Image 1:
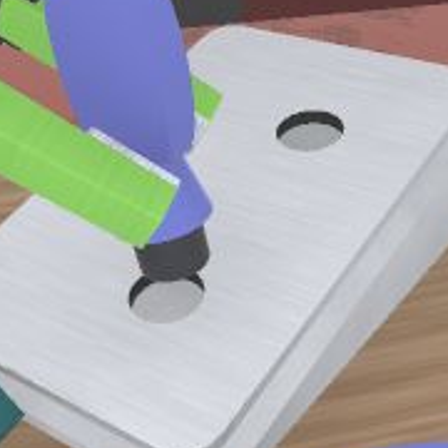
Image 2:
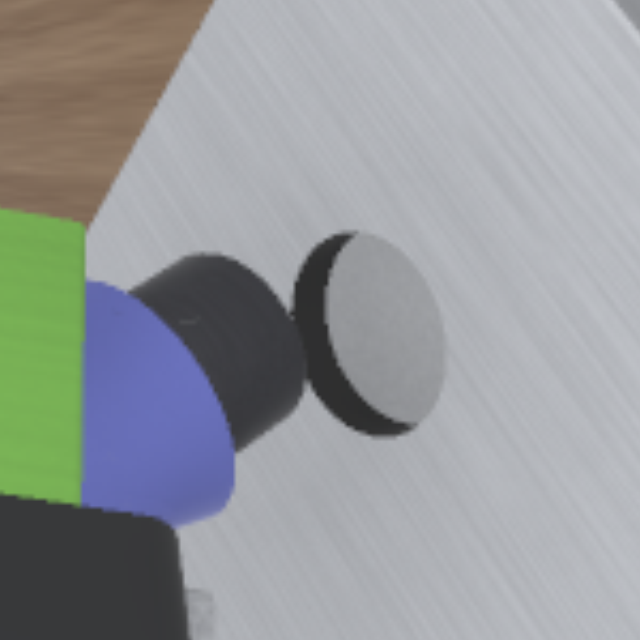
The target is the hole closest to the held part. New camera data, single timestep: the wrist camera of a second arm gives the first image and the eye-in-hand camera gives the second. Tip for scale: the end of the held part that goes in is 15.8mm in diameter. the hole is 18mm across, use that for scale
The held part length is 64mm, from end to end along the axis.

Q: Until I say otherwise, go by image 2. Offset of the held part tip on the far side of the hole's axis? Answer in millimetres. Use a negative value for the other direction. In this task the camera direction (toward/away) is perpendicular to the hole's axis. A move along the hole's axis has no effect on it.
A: 2.6
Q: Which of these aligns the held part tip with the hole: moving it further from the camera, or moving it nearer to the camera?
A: nearer
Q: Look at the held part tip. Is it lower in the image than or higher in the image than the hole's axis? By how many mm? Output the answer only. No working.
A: 3.3 mm higher
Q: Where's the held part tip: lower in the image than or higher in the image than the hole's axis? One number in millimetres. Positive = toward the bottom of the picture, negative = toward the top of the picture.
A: -3.3
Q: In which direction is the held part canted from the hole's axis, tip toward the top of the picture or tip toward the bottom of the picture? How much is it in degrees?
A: 13.8° up
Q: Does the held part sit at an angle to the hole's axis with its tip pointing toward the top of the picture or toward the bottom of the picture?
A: up
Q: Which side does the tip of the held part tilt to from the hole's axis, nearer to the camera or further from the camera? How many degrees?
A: 3.3° nearer
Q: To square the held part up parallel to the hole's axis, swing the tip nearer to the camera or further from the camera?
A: further
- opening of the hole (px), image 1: (166, 293)
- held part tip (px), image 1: (175, 263)
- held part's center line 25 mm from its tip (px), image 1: (147, 159)
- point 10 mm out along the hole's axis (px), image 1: (158, 263)
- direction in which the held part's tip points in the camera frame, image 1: [0.25, 0.80, 0.55]
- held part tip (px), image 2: (238, 335)
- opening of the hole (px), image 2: (364, 336)
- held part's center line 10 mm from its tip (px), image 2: (151, 393)
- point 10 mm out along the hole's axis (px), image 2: (277, 364)
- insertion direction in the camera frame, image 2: [0.82, -0.28, 0.50]
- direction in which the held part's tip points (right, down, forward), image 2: [0.75, -0.51, 0.42]
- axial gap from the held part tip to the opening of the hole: 10.8 mm
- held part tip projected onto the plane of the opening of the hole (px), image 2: (332, 306)
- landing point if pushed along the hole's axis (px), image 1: (183, 296)
